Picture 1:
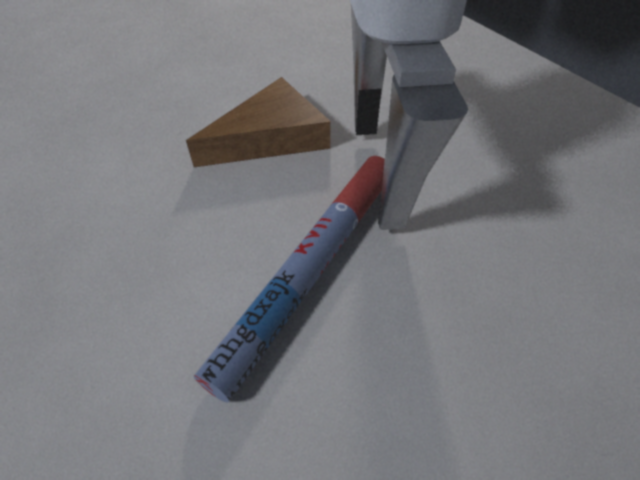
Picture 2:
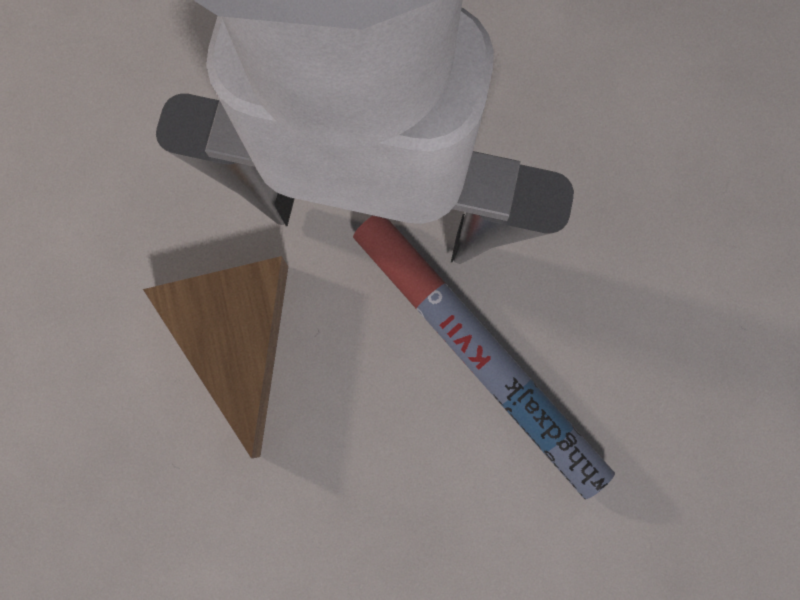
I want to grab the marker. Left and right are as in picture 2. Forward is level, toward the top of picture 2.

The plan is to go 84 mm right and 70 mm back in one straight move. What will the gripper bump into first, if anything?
The marker
